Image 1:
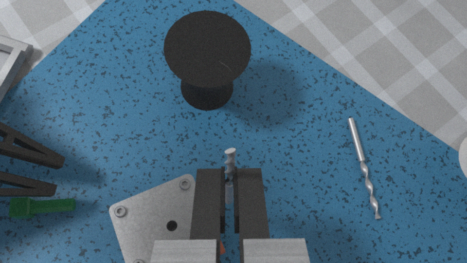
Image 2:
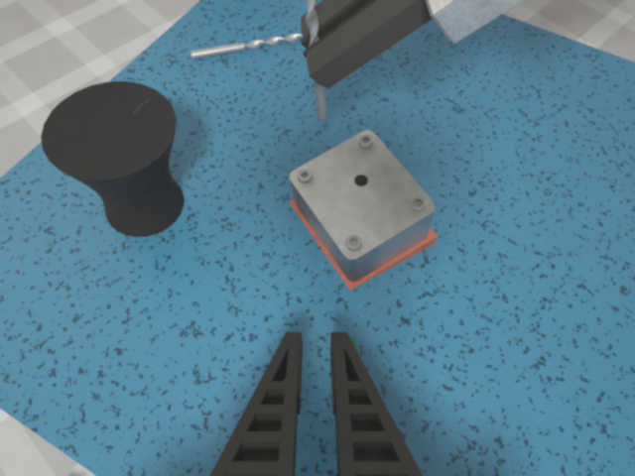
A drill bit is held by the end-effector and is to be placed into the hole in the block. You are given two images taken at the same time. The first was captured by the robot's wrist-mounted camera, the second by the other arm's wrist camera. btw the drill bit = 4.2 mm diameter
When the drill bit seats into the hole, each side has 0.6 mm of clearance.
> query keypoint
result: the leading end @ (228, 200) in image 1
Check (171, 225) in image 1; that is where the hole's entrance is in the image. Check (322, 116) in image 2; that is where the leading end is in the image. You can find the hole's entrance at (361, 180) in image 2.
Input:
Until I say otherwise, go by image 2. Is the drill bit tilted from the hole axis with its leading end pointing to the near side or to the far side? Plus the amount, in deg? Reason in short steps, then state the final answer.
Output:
If it were straight, the drill bit would be seen about 40° from end-on
It's seen about 41° from end-on
Its back end leans 41 - 40 = 1° to the far side, so its leading end points to the near side
So: 1 degree to the near side
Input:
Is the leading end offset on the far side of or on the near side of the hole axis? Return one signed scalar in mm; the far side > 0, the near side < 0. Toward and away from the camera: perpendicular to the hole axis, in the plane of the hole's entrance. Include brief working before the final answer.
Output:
Image 2: leading end at (322, 116), hole at (361, 180)
Image 1: leading end at (228, 200), hole at (171, 225)
Let g be the gap along the axis, d the offset away from image 2's camera, and s the offset to the right in image 2
s ≈ -13.3 mm
In image 2 it looks 26.3 mm out along the axis: 0.54 g + 0.84 d + 0.05 s = 26.3
In image 1 it looks -3.6 mm out along the axis: 0.27 g - 0.57 d - 0.78 s = -3.6
Solving: g = 6.8 mm, d = 27.7 mm
So: 27.7
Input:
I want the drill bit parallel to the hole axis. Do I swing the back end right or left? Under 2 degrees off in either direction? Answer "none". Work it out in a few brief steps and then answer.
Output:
Leading end at (322, 116)
50 mm back along its center line: (310, 10)
If it were straight, that would be at (309, 12)
The difference has a component of 1.7 px right
At about 3.17 px/mm, that's 1.7 / 3.17 = 0.5 mm
Its back end leans asin(0.5 / 50) = 1° that way, so its leading end points left
So: none
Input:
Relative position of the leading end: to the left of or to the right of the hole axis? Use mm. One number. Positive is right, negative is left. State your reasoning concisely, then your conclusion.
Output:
Leading end at (322, 116), hole at (361, 180)
Gap along the axis ≈ 6.7 mm
Pushed straight in, it lands at (323, 126)
Its miss has a component of 32.9 px left
Scale that way ≈ 2.48 px/mm
Offset = 32.9 / 2.48 = 13.3 mm
So: -13.3
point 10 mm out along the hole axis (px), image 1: (169, 220)
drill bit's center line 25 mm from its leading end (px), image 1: (229, 184)
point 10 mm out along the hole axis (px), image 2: (360, 166)
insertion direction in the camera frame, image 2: [0.09, 0.42, 0.90]
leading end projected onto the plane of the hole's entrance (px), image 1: (228, 204)
